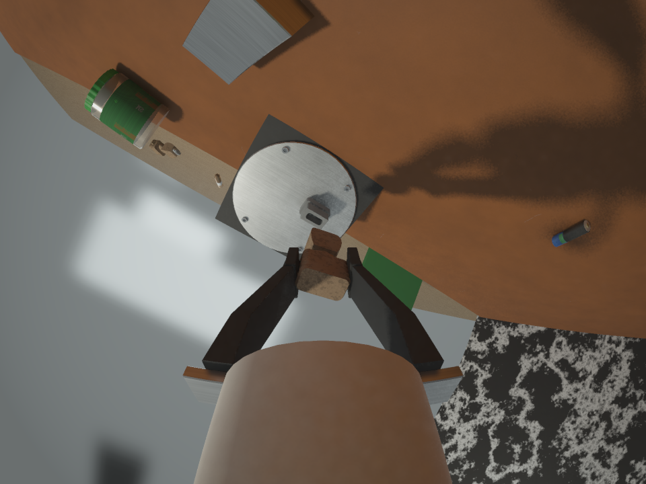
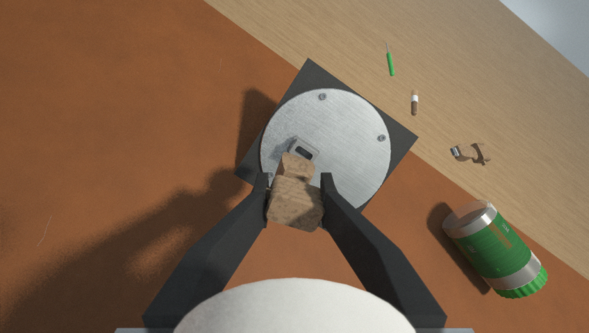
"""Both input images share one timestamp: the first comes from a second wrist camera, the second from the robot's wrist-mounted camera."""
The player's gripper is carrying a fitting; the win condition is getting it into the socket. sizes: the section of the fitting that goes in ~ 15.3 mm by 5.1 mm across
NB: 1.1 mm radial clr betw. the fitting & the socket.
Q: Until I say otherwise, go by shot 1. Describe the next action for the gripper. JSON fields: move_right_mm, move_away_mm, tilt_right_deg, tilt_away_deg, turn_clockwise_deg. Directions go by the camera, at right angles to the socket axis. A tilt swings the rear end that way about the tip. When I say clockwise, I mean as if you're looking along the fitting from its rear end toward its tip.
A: {"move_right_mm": -8.9, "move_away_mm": -0.1, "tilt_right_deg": 0, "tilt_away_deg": 11, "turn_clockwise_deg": 14}
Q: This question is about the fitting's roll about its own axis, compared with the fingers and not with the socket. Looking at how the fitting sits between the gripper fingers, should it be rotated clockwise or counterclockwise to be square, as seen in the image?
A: Counterclockwise
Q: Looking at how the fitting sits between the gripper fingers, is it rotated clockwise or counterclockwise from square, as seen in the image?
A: Clockwise
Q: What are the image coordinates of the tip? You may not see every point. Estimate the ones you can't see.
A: [322, 232]
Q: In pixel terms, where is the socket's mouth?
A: [314, 219]
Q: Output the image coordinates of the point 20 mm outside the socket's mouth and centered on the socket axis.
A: [313, 230]
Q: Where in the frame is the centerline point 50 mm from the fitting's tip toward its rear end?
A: [322, 258]
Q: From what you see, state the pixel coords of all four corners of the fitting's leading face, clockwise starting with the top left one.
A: [316, 228], [330, 232], [328, 237], [315, 232]
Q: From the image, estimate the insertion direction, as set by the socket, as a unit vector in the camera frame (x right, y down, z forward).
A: [0.02, -0.58, 0.82]
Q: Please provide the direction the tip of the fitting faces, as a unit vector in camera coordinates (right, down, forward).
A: [0.00, -0.41, 0.91]
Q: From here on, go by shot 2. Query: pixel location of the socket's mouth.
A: [303, 153]
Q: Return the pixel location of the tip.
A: [294, 157]
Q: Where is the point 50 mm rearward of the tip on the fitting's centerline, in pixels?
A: [294, 186]
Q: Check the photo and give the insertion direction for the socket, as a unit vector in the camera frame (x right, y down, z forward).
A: [-0.02, -0.23, 0.97]
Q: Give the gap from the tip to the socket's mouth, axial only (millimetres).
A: 23.0 mm
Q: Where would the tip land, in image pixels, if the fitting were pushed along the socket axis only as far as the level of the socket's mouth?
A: [294, 152]
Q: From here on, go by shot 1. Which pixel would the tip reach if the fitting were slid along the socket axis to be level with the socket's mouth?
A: [323, 219]
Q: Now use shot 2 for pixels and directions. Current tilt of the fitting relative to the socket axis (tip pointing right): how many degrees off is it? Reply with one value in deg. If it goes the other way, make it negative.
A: 1
